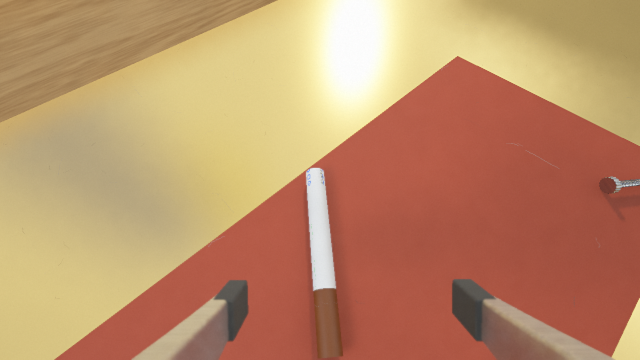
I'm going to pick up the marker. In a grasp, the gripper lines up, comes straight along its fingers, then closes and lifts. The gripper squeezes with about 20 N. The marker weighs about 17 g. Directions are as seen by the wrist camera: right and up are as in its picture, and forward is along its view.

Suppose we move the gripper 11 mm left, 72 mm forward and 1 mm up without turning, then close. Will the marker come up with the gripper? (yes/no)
no
